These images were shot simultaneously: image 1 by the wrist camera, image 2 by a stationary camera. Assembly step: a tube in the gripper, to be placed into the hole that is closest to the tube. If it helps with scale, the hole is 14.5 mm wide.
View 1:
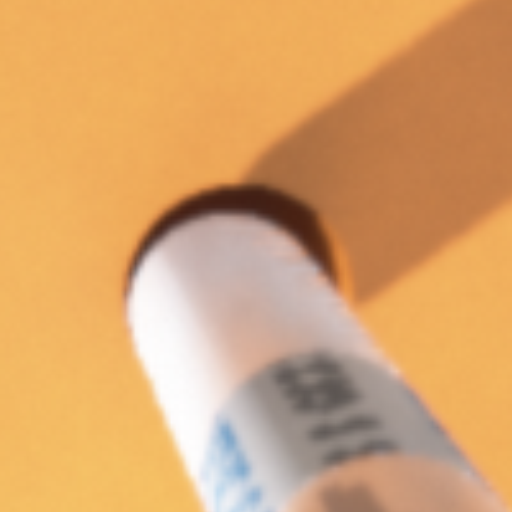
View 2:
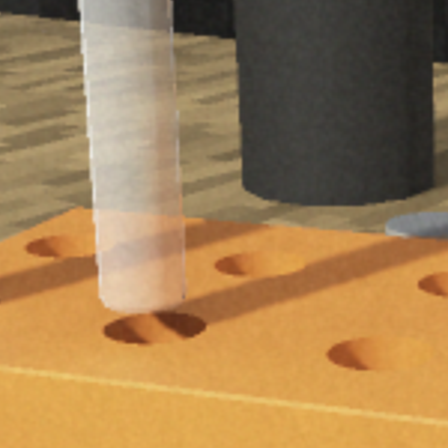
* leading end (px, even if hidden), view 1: [225, 306]
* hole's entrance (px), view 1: [238, 296]
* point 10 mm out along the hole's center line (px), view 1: [255, 323]
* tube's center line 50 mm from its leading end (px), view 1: [328, 481]
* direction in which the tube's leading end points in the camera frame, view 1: [0.04, -0.15, 0.99]
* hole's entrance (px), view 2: [154, 327]
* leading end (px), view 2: [144, 301]
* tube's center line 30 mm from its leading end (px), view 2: [130, 86]
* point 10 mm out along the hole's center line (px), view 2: [150, 258]
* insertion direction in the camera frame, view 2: [0.01, 0.94, 0.34]
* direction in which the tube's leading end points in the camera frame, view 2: [0.00, 0.94, 0.34]
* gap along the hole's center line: 3.9 mm
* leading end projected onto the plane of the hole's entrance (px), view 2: [145, 328]
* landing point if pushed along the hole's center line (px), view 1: [219, 296]
